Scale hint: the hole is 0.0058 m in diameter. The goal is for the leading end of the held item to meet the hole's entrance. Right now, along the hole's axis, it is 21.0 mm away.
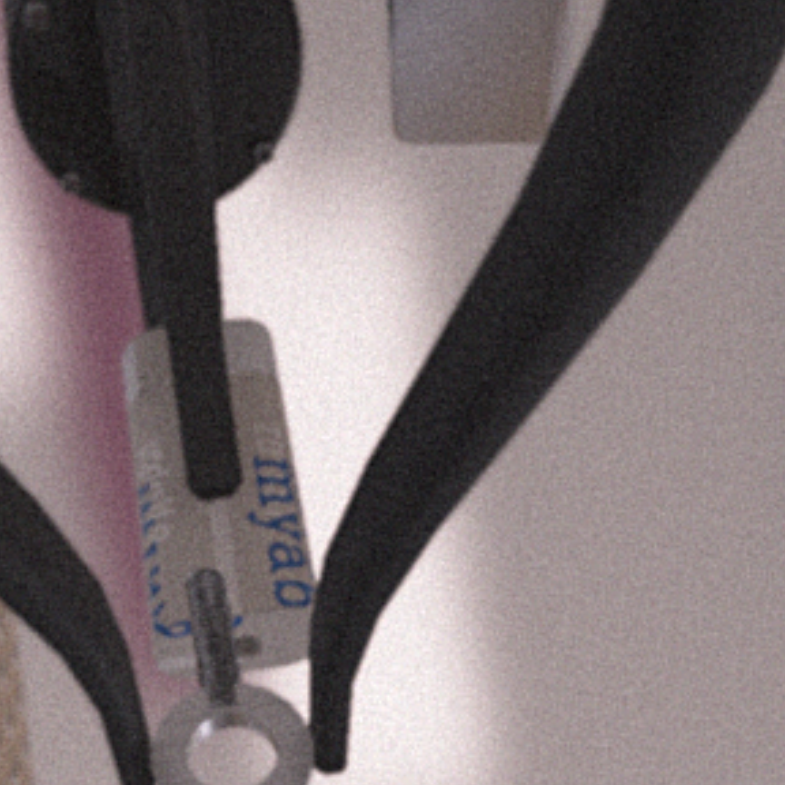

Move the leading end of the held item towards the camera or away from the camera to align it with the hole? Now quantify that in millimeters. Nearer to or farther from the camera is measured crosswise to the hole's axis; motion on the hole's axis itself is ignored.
44.9 mm away
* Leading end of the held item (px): [205, 579]
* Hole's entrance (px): [245, 648]
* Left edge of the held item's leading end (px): [184, 582]
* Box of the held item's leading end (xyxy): [185, 565, 225, 592]
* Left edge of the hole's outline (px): [227, 650]
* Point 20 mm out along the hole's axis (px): [260, 755]
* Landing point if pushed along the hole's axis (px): [187, 444]
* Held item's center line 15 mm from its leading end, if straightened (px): [218, 685]
